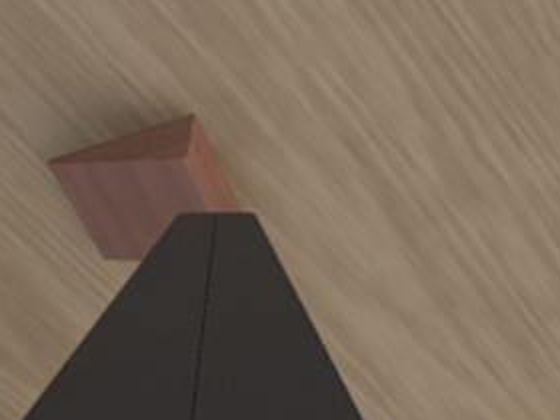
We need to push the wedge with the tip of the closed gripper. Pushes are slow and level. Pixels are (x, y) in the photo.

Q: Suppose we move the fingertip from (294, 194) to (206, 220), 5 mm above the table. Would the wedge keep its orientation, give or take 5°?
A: No
